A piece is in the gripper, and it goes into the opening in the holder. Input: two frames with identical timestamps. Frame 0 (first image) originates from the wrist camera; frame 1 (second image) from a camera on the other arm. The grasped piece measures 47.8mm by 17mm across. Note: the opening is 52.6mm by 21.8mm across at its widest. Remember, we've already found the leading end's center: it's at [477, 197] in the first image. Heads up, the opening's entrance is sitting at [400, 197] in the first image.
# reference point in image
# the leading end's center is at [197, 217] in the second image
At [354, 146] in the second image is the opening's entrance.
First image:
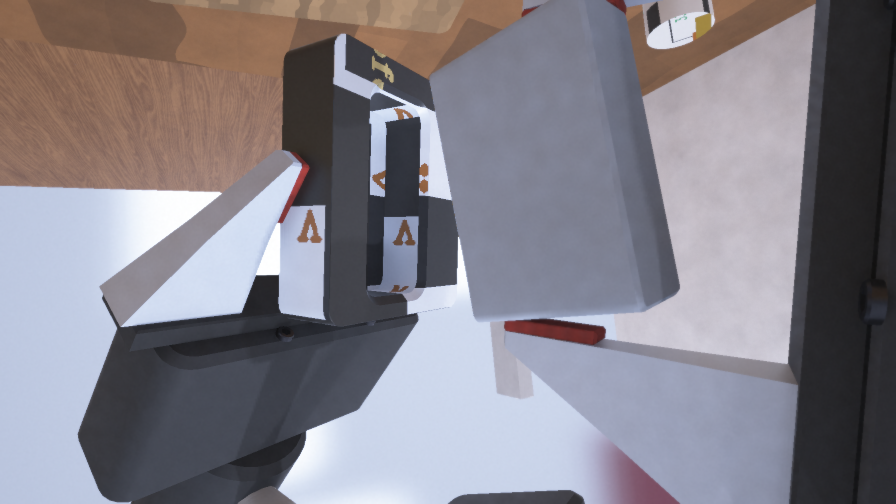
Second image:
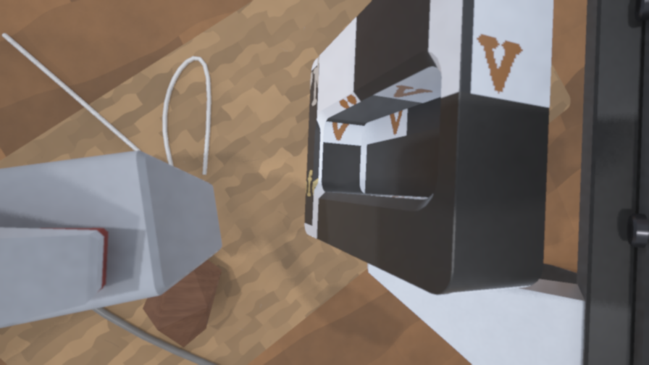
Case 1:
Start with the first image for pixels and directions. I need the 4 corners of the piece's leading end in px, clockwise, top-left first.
[428, 78], [480, 90], [521, 304], [474, 319]
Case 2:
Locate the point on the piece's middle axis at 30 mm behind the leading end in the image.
[623, 151]
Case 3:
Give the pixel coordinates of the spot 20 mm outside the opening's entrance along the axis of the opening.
[465, 195]
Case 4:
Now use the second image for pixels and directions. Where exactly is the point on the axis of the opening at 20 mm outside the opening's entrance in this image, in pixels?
[266, 138]
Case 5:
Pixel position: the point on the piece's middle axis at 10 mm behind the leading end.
[139, 227]
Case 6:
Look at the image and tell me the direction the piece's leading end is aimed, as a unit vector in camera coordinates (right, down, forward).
[0.97, -0.16, 0.17]
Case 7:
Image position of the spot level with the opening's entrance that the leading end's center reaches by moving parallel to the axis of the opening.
[357, 218]
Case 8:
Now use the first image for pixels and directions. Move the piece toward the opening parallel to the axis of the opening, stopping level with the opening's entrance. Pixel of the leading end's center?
[358, 202]
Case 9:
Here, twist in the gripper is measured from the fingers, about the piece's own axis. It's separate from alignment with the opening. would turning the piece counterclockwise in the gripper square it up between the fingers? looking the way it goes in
no
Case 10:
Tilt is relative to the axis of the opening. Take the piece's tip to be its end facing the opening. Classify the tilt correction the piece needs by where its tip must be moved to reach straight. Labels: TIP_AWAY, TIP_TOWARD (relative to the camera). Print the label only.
TIP_TOWARD
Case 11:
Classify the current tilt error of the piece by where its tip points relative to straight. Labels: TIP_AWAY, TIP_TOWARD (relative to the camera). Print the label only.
TIP_AWAY
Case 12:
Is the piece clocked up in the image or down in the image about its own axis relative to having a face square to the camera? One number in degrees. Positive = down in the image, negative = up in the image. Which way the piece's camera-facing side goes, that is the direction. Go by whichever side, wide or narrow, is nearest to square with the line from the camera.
-10
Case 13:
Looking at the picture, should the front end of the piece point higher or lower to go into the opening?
higher
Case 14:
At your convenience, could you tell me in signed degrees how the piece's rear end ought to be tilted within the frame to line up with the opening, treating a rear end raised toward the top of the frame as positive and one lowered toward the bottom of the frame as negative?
-12°
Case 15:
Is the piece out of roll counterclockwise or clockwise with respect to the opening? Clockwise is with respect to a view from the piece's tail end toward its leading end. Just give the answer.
counterclockwise
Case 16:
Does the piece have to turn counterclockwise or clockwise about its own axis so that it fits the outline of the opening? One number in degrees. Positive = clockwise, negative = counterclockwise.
6
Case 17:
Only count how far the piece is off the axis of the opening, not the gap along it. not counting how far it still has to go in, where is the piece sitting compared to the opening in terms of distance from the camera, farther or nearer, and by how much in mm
nearer, 16.4 mm
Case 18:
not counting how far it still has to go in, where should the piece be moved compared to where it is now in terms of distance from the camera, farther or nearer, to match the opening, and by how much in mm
farther, 16.4 mm
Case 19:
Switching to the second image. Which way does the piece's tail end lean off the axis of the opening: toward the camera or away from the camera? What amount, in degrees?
away, 10 degrees
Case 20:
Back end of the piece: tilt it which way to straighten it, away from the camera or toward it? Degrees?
Toward the camera, 10°
